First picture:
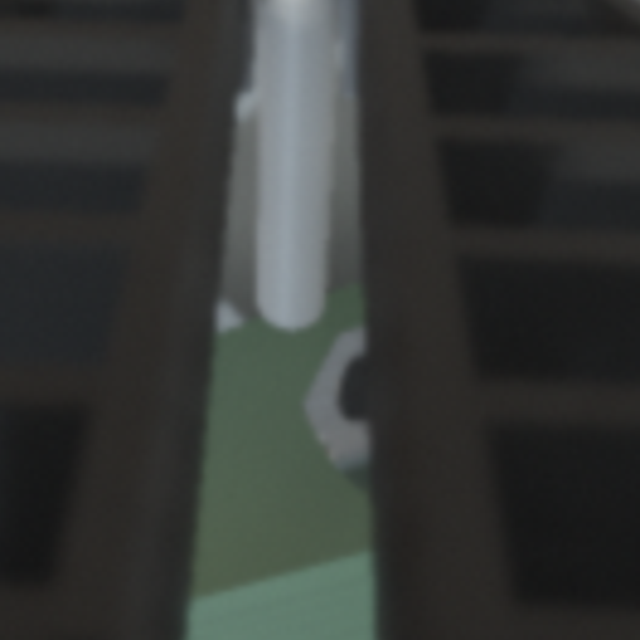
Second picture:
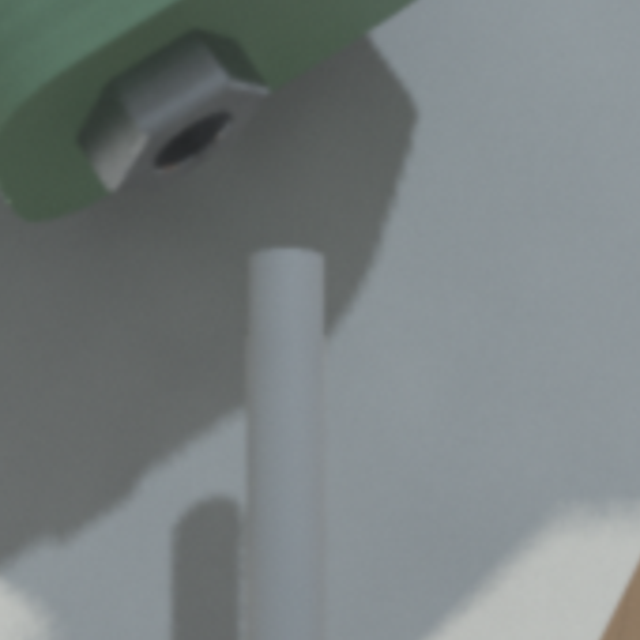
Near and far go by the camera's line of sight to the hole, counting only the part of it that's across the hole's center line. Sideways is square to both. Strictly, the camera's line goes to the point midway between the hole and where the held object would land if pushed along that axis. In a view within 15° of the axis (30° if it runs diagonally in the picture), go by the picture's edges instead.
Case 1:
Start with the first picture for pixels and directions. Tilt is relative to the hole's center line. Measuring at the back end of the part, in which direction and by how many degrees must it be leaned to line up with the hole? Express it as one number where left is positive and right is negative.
+25°

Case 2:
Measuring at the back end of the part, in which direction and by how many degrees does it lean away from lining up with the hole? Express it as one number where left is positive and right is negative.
-25°

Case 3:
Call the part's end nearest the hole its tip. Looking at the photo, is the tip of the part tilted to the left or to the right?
To the left.

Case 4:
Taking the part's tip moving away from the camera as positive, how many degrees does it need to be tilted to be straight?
-23°

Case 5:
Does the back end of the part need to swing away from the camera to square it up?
Yes

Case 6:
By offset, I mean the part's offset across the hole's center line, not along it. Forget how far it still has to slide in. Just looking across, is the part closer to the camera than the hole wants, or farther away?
farther away

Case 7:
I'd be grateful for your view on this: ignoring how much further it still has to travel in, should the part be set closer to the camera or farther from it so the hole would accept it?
closer

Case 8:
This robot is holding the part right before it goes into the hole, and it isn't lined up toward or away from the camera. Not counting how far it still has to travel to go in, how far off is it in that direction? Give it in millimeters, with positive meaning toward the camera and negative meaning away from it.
-2.5 mm
